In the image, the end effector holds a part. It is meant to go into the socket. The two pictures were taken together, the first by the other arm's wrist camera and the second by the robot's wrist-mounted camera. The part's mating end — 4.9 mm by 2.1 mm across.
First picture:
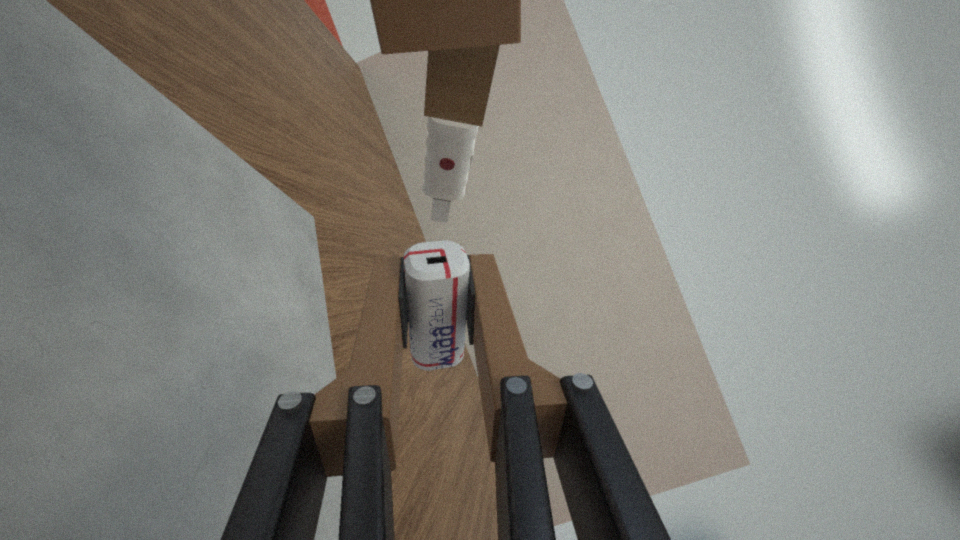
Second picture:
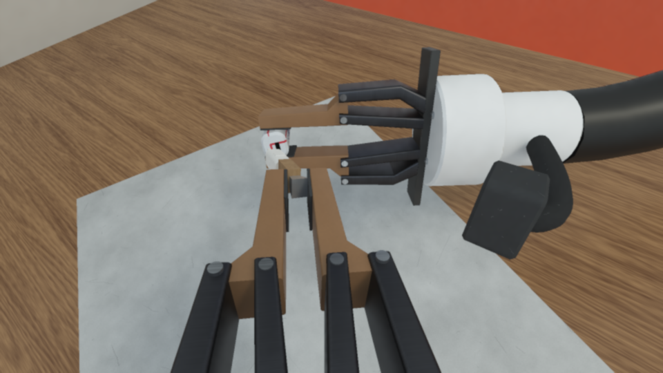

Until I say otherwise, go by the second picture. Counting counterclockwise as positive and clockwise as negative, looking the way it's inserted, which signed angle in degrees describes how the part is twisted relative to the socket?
-16°
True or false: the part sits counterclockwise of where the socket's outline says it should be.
False.
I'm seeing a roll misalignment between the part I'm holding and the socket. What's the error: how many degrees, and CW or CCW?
16° CW
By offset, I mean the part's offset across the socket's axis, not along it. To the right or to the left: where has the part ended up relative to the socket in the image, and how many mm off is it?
To the left, 5 mm
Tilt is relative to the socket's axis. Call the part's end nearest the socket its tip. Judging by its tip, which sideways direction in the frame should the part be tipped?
Right
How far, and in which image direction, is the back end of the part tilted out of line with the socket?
16° to the right
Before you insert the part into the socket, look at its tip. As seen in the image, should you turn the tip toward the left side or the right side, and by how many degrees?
The right side, 16 degrees
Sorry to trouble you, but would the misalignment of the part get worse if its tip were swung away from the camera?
Yes
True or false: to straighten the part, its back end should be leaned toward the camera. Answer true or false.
false
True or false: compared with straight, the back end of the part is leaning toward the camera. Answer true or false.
true
